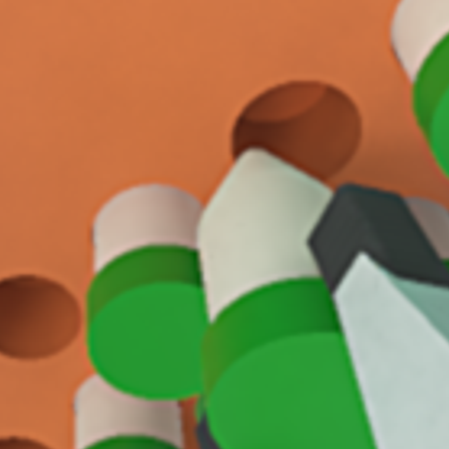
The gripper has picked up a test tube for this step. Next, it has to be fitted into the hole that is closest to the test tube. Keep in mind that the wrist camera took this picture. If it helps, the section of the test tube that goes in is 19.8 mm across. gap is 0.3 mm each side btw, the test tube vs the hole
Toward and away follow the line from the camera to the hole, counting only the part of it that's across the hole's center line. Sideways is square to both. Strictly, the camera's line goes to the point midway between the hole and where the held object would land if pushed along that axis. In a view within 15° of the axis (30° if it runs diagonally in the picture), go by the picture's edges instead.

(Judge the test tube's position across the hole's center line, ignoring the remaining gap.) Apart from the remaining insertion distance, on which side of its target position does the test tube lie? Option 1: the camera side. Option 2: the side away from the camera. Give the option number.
1
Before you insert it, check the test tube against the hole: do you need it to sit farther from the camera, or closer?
Farther
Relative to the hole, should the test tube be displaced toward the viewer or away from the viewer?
Away from the viewer
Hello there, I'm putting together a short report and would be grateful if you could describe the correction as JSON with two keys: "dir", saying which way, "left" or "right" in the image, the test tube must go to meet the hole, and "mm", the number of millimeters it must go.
{"dir": "right", "mm": 7.0}
